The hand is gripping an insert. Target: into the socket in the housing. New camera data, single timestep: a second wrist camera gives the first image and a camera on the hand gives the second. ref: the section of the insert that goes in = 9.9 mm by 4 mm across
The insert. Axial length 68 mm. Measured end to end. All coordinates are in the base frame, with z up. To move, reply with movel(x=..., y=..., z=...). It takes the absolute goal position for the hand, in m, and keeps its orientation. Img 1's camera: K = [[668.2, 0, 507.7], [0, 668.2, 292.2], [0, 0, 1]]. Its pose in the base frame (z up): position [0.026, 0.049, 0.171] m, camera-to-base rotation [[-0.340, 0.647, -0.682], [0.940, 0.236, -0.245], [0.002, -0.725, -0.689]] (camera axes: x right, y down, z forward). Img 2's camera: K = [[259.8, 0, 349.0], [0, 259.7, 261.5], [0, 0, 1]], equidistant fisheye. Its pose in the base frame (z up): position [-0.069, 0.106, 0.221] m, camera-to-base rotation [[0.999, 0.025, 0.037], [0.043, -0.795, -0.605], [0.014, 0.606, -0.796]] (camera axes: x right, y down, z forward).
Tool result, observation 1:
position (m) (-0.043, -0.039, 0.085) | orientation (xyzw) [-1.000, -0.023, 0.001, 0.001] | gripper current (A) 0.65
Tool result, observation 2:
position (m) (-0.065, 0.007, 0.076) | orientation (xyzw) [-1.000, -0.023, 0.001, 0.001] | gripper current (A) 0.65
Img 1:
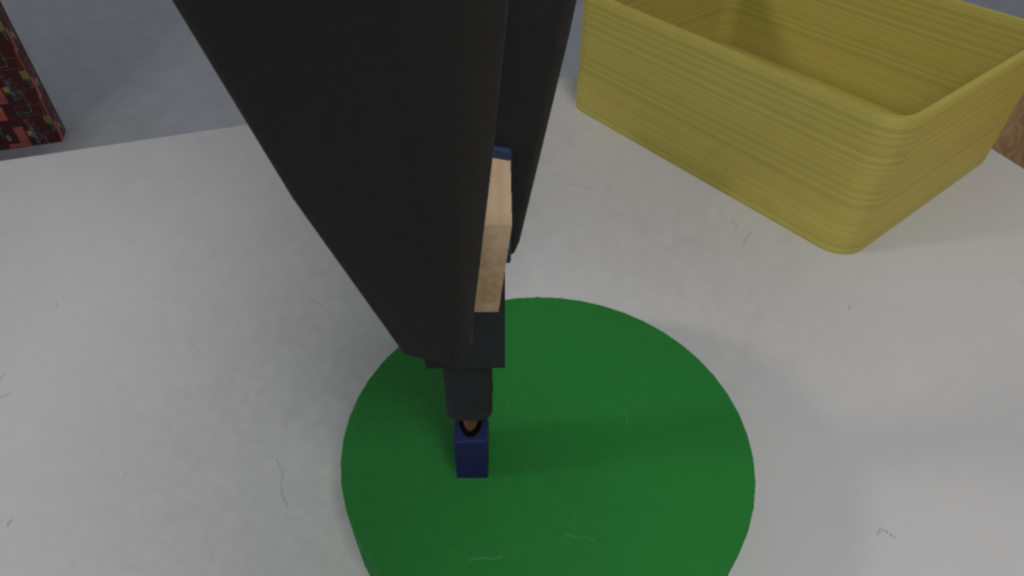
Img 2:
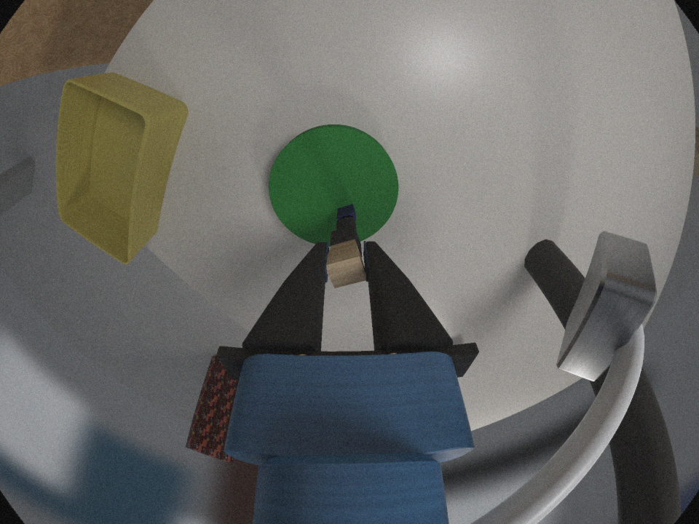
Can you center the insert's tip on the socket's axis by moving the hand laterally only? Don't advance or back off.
movel(x=-0.065, y=0.007, z=0.076)
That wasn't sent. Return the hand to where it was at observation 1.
movel(x=-0.043, y=-0.039, z=0.085)
